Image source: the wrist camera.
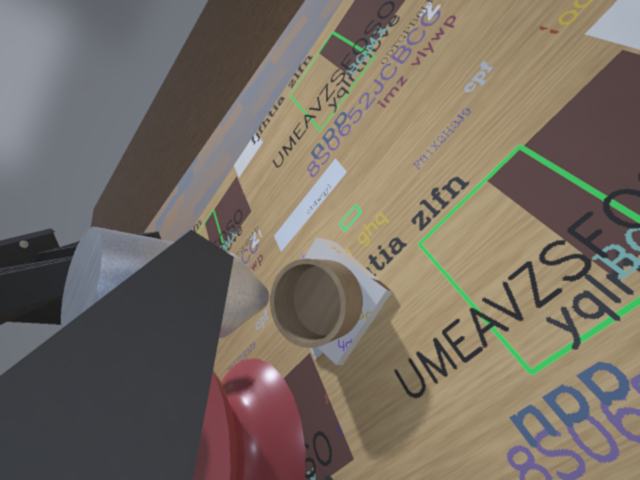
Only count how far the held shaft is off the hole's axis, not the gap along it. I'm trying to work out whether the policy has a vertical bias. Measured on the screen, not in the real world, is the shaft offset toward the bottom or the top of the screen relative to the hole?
Top
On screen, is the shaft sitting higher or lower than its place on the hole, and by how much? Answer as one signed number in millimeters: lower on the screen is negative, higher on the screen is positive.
+4.7 mm
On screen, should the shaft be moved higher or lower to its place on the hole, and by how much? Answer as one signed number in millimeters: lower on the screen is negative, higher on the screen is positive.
-4.7 mm
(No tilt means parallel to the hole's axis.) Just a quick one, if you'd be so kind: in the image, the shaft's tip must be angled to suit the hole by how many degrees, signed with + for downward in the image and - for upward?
-9°
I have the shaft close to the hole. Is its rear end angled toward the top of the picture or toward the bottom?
Top
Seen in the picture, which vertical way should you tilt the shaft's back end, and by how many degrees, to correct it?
Down, 9°
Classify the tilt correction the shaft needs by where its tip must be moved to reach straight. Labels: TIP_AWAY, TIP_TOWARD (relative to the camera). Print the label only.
TIP_AWAY
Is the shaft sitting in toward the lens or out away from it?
out
